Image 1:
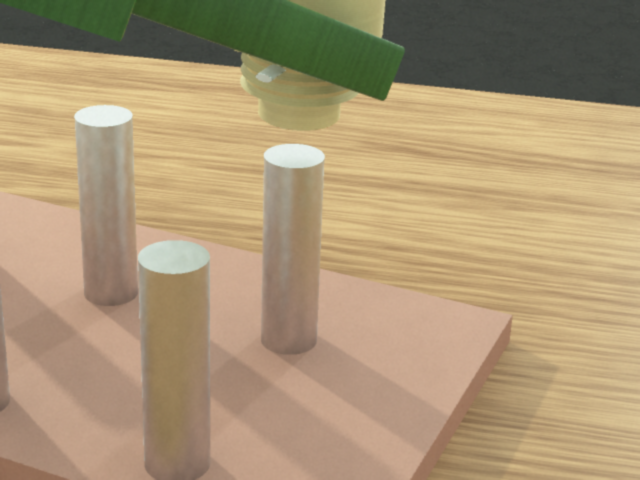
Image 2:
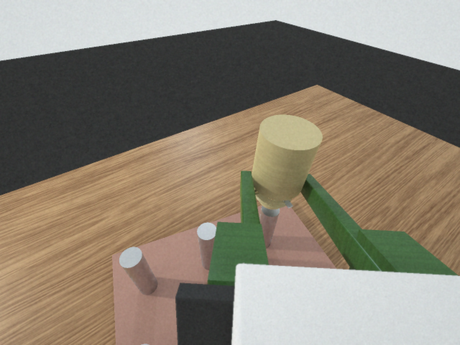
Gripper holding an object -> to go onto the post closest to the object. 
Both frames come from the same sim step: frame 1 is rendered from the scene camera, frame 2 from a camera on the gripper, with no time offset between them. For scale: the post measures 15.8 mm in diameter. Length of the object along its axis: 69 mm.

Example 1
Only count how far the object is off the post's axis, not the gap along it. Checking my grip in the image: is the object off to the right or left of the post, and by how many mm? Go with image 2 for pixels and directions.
Left, 1.5 mm
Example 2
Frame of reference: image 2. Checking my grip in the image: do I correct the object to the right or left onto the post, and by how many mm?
Right, 1.5 mm
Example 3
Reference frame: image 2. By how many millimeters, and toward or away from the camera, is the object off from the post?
1.8 mm away from the camera.
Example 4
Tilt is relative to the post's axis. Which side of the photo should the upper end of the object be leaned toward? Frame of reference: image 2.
The left.
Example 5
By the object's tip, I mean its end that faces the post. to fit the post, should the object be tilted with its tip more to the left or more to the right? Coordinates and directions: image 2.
right
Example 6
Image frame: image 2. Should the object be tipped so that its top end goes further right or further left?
left
